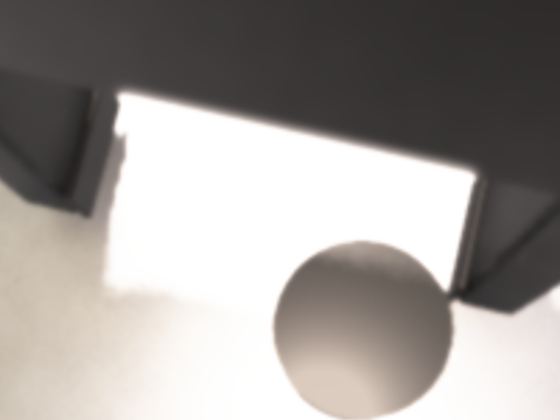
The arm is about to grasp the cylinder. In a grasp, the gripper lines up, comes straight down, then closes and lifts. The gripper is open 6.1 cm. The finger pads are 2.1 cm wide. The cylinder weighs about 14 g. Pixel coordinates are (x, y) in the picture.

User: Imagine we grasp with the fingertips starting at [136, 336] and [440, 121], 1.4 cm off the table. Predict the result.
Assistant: A finger catches its edge, and pushes it aside.
